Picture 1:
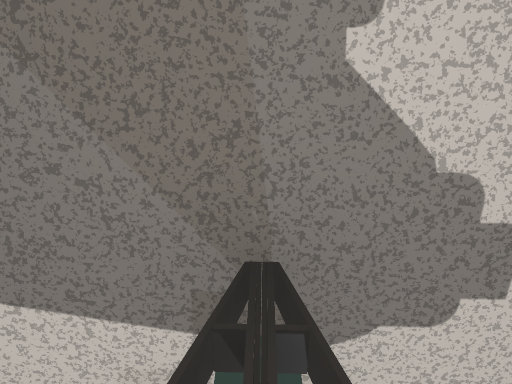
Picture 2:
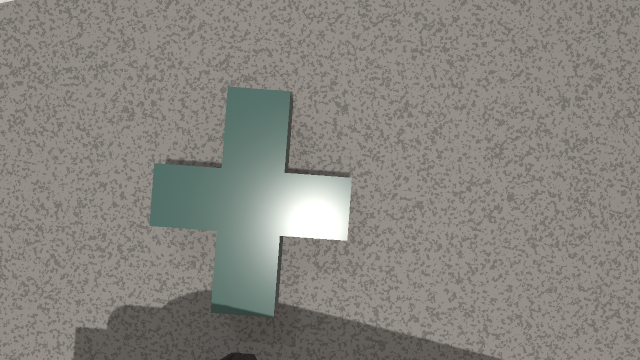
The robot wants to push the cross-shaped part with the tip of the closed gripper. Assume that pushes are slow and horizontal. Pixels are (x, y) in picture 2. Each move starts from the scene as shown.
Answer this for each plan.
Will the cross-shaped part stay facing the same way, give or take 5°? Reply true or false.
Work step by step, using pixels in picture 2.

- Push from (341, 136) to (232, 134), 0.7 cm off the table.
Center of mass: (254, 200)
Looking along the push, its line passes 2.7 cm right of the center of mass.
Pushing on the right turns it counterclockwise.
Answer: false

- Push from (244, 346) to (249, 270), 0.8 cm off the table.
Center of mass: (254, 200)
The line of the push goes through the center of mass.
That leaves almost no lever to turn it.
Answer: true

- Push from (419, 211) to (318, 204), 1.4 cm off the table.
Center of mass: (254, 200)
Looking along the push, its line passes 0.1 cm right of the center of mass.
That leaves almost no lever to turn it.
Answer: true

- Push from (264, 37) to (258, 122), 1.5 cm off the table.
Center of mass: (254, 200)
The line of the push goes through the center of mass.
That leaves almost no lever to turn it.
Answer: true

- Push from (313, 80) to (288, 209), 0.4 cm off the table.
Center of mass: (254, 200)
Looking along the push, its line passes 1.4 cm left of the center of mass.
Pushing on the left turns it clockwise.
Answer: false
